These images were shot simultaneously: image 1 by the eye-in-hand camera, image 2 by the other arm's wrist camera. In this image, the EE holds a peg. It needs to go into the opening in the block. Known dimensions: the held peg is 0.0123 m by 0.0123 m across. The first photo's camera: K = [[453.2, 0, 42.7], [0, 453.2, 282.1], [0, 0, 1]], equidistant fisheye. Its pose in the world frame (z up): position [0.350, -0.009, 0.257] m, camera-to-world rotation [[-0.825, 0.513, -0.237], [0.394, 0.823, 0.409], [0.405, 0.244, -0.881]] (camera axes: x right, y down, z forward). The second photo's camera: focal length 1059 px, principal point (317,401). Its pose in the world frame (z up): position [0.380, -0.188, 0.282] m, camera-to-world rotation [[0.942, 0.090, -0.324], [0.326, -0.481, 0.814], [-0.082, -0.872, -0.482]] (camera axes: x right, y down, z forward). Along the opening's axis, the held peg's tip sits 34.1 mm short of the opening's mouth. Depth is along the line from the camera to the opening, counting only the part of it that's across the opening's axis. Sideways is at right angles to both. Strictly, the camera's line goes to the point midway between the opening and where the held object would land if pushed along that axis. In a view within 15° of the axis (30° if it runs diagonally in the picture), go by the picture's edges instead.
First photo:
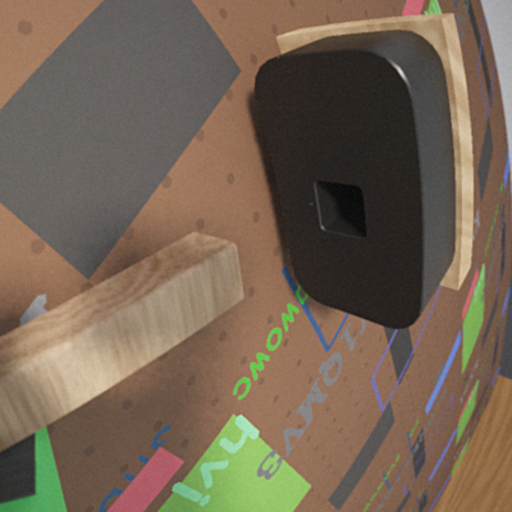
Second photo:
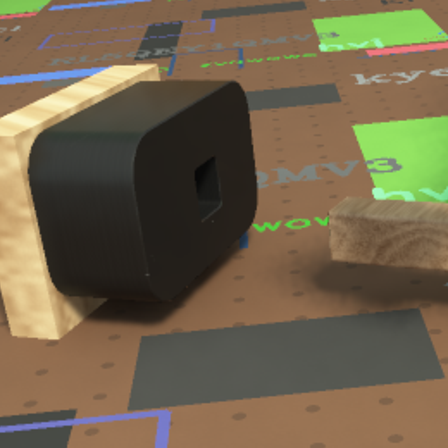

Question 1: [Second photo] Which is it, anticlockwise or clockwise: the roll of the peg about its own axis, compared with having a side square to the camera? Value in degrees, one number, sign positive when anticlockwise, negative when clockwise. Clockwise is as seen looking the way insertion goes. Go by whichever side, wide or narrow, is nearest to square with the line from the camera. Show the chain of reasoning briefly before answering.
Across its tip, its midline runs from (337,203) to (341,253)
Square to the camera, that would run from (341,202) to (337,255)
So it's rolled about 21° anticlockwise
Answer: 21

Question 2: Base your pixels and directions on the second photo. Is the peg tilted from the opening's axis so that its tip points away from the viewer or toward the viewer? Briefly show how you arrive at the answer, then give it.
If it were straight, the peg would be seen about 72° from end-on
It's seen about 67° from end-on
Its back end leans 72 - 67 = 5° toward the viewer, so its tip points away from the viewer
Answer: away

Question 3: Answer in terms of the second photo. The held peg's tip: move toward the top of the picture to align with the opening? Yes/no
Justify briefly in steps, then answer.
Tip at (339,228), opening at (208,188)
Gap along the axis ≈ 34.1 mm
Pushed straight in, it lands at (207,223)
Its miss has a component of 35.2 px toward the bottom of the picture
Scale that way ≈ 4.16 px/mm
Offset = 35.2 / 4.16 = 8.5 mm
Answer: yes
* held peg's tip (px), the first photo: (218,264)
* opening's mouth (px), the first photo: (340,209)
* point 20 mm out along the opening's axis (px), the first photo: (293,252)
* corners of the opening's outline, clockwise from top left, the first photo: (314,181), (360,187), (366,239), (321,229)
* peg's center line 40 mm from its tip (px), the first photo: (39,371)
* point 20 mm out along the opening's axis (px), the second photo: (285,190)
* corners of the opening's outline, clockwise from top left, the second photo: (194,171), (215,155), (222,204), (201,221)
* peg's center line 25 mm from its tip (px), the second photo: (441,236)
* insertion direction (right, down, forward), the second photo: [-0.94, -0.09, 0.32]
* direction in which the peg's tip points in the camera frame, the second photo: [-0.91, -0.13, 0.39]
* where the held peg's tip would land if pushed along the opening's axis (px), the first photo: (310,191)
